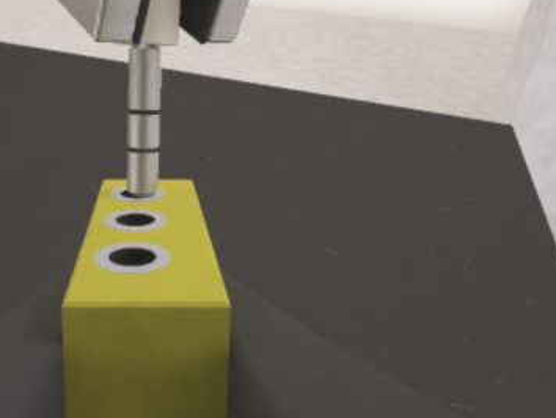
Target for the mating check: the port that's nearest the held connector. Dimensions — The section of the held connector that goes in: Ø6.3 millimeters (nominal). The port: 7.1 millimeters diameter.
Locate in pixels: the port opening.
[137, 193]

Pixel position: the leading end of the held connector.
[142, 194]

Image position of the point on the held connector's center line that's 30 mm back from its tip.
[145, 44]

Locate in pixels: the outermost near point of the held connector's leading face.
[142, 197]

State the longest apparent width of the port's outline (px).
34 px

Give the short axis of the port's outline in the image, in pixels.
10 px

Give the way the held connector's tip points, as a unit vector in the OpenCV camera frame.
[-0.02, 0.99, 0.17]

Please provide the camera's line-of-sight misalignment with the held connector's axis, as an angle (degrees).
76°

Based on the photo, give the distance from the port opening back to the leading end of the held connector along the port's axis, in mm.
0 mm

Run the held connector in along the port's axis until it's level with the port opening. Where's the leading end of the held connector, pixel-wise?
[142, 195]

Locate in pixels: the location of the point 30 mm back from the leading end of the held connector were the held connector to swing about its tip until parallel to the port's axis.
[141, 44]

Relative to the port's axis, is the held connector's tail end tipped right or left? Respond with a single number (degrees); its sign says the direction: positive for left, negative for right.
-1

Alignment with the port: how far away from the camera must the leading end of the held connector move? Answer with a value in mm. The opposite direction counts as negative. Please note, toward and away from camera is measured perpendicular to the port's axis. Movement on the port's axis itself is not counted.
1

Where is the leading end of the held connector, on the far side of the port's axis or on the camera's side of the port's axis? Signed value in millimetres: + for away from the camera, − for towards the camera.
-1

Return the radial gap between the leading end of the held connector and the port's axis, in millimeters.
2 mm
